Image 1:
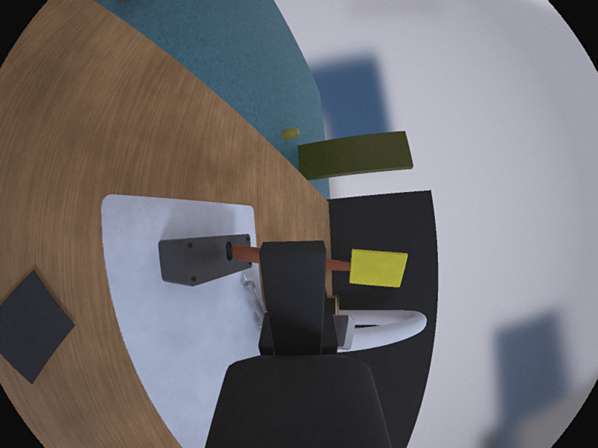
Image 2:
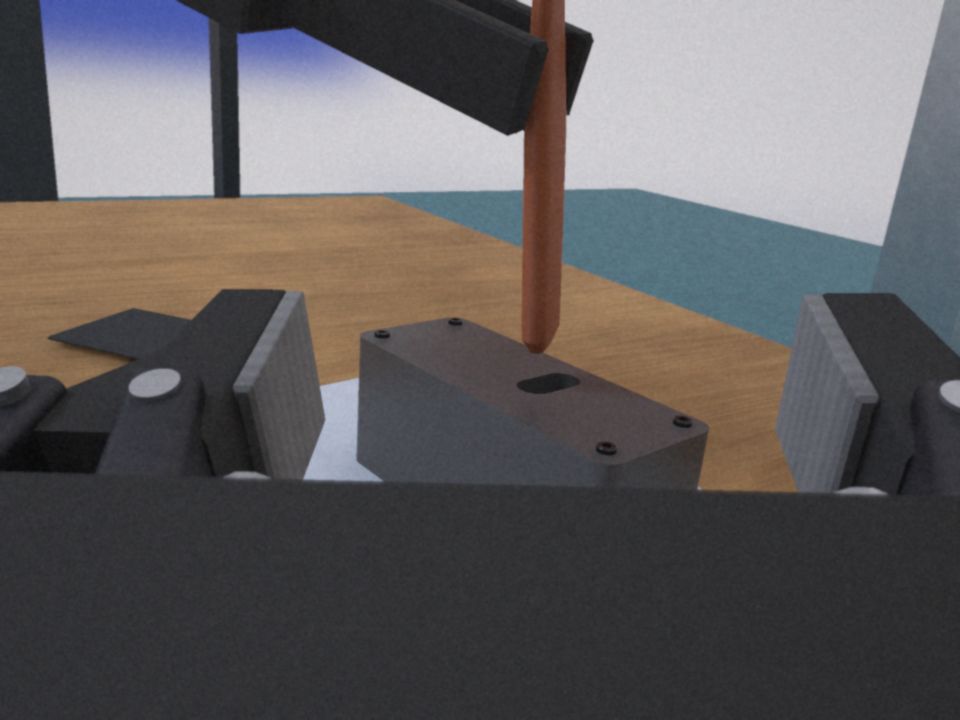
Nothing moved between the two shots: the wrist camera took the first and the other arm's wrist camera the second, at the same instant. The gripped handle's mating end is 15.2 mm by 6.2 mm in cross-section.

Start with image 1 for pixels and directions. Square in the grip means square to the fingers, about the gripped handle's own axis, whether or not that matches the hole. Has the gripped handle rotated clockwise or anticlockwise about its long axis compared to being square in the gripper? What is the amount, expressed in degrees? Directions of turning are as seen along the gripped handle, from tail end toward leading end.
10° anticlockwise
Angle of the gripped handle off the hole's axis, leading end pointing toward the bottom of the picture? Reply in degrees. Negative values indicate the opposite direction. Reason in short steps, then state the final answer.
Leading end at [233, 251]
50 mm back along its center line: [286, 259]
If it were straight, that would be at [285, 250]
The difference has a component of 8.9 px toward the bottom of the picture
At about 1.27 px/mm, that's 8.9 / 1.27 = 7.0 mm
Its tail end leans asin(7.0 / 50) = 8° that way, so its leading end points toward the top of the picture
Answer: -8
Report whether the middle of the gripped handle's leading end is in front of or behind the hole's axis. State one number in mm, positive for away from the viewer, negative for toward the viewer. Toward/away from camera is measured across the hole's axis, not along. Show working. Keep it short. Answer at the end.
Image 1: leading end at [233, 251], hole at [229, 251]
Image 2: leading end at [540, 345], hole at [548, 383]
Let g be the gap along the axis, d the offset away from image 1's camera, and s the offset downward in image 1
s ≈ 0.7 mm
In image 1 it looks 4.3 mm out along the axis: 0.78 g + 0.63 d = 4.3
In image 2 it looks 8.7 mm out along the axis: 0.93 g - 0.27 d - 0.24 s = 8.7
Solving: g = 8.5 mm, d = -3.7 mm
Answer: -3.7
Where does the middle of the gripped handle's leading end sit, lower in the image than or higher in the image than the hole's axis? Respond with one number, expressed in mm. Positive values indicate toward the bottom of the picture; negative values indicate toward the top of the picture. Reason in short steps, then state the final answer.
Leading end at [233, 251], hole at [229, 251]
Gap along the axis ≈ 8.5 mm
Pushed straight in, it lands at [226, 252]
Its miss has a component of 0.8 px toward the bottom of the picture
Scale that way ≈ 1.09 px/mm
Offset = 0.8 / 1.09 = 0.7 mm
Answer: 0.7
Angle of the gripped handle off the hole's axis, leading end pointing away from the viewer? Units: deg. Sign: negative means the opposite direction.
-2
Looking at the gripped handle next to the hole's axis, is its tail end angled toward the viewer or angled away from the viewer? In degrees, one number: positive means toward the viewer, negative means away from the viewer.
-2
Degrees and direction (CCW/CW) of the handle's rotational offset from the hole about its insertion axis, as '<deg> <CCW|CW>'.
27 CCW
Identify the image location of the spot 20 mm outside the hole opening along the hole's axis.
[246, 250]
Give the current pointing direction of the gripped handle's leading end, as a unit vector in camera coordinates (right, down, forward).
[-0.95, -0.07, 0.31]
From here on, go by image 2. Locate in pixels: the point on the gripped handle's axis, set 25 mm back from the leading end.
[542, 247]
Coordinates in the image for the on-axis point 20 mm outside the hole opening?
[558, 304]
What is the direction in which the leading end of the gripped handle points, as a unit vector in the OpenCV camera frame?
[0.01, 0.89, 0.45]
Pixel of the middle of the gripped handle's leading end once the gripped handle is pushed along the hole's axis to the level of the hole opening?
[536, 378]
